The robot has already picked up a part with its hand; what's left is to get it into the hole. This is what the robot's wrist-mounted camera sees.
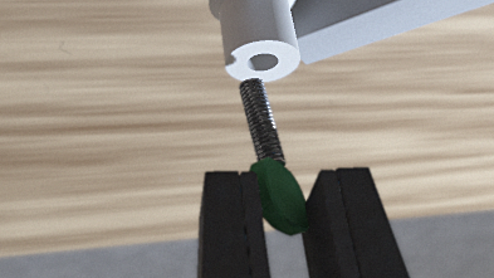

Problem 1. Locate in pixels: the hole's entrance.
(262, 62)
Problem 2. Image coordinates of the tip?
(250, 84)
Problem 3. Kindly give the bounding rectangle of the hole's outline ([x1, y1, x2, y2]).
[246, 53, 278, 71]
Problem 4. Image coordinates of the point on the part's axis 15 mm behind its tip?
(276, 179)
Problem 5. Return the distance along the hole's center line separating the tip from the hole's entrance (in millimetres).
3.7
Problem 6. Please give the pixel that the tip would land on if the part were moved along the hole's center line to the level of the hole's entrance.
(247, 63)
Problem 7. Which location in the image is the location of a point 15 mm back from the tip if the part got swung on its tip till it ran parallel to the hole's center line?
(264, 179)
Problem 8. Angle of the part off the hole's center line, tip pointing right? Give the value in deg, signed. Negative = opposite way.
-5.8
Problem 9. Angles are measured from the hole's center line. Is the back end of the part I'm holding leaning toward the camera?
No.
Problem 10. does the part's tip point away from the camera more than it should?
no
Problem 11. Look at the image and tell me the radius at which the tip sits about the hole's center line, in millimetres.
2.3
